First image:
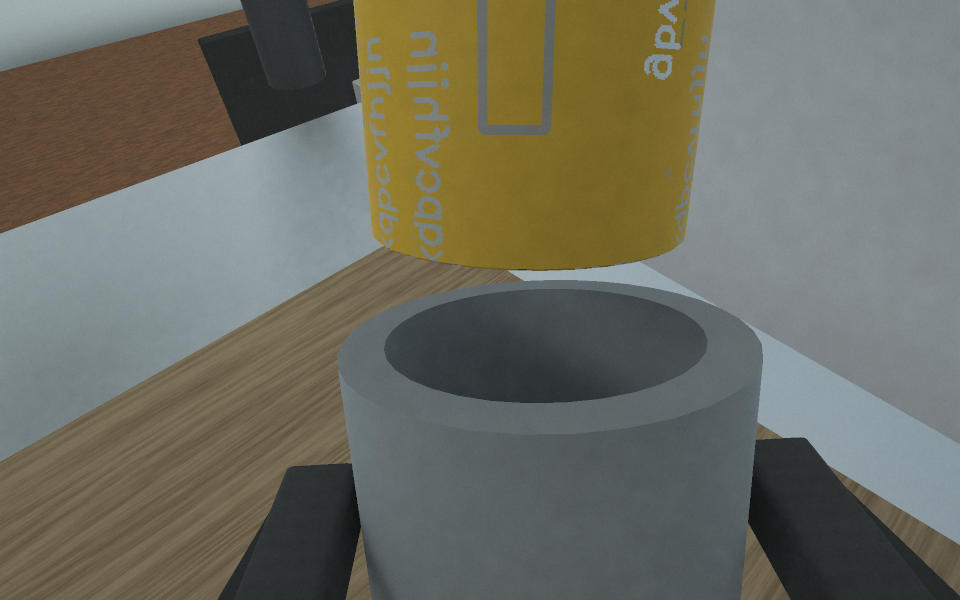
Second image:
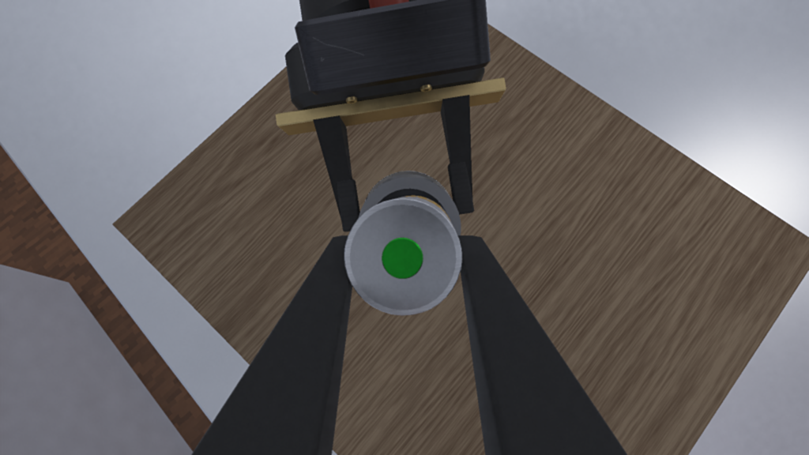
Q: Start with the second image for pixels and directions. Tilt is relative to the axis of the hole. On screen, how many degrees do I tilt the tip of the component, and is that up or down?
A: 4°, up

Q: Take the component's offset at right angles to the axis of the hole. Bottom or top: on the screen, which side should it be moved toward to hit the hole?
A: top

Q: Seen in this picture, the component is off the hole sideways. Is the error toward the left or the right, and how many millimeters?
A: Toward the right, 1.3 mm

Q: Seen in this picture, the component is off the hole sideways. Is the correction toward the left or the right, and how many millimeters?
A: Toward the left, 1.3 mm

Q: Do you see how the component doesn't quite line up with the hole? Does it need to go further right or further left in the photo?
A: It needs to go further left.

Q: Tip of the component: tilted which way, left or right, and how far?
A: 4° to the right

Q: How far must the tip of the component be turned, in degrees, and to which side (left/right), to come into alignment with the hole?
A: 4 degrees, left

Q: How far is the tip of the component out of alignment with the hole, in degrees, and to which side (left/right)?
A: 4 degrees, right
